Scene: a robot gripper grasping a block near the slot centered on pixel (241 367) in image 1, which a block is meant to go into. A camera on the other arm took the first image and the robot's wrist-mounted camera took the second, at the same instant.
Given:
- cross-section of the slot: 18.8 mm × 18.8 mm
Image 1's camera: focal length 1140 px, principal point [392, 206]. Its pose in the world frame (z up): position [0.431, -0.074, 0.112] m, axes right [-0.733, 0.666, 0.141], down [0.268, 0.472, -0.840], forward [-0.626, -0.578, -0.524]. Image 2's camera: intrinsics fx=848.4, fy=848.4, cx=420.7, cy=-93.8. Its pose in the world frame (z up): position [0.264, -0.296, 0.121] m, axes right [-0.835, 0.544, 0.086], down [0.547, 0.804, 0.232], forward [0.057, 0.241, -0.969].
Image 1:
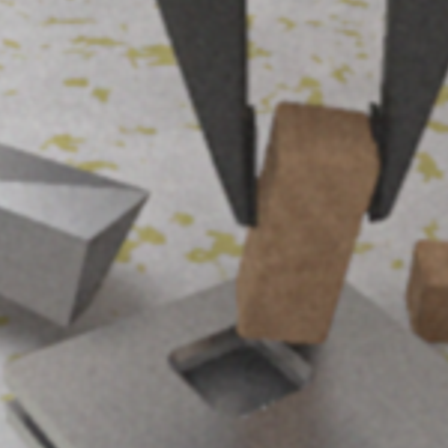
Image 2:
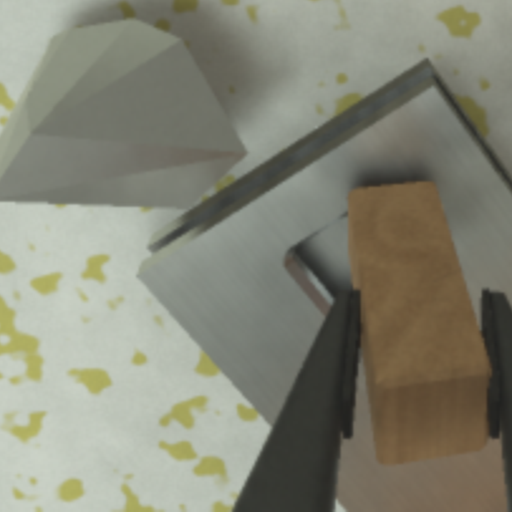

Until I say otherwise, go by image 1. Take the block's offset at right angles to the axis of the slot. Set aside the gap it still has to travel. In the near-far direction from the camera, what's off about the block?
It's too far from the camera.
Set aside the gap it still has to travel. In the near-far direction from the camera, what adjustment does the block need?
Move it nearer the camera.
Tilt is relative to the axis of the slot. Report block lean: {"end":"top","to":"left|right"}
{"end":"top","to":"right"}
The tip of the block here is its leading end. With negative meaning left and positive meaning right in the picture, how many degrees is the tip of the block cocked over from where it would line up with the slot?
-6°
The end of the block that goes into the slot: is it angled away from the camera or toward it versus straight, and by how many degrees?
Away from the camera, 6°
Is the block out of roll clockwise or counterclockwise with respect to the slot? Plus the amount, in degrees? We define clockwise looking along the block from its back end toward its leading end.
33° clockwise
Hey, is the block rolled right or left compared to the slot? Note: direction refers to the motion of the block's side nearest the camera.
left
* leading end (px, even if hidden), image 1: [279, 312]
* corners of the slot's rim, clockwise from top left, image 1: [171, 357], [252, 324], [311, 377], [229, 415]
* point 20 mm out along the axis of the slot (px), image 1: [249, 281]
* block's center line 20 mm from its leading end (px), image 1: [299, 235]
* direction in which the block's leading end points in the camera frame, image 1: [-0.25, 0.77, 0.59]
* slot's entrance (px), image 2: [352, 266]
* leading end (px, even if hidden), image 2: [391, 218]
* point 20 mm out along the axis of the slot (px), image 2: [353, 338]
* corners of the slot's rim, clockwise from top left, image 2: [287, 258], [364, 209], [415, 275], [340, 322]
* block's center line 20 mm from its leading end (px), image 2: [408, 295]
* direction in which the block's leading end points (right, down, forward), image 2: [-0.18, -0.34, 0.92]
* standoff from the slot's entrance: 3 mm
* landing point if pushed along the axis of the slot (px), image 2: [390, 208]
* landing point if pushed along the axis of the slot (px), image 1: [278, 325]
